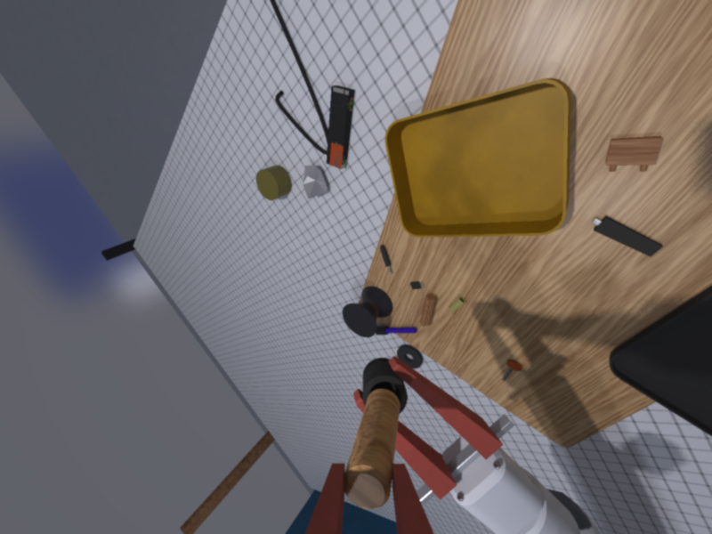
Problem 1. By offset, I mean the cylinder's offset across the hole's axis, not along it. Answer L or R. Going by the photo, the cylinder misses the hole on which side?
L
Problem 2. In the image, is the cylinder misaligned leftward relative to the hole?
Yes
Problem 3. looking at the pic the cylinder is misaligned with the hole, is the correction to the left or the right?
to the right
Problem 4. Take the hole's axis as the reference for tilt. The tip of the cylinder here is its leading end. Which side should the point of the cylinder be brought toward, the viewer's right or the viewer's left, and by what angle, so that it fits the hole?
The viewer's left, 10.6°
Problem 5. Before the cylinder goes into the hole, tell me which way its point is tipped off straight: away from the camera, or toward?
Toward
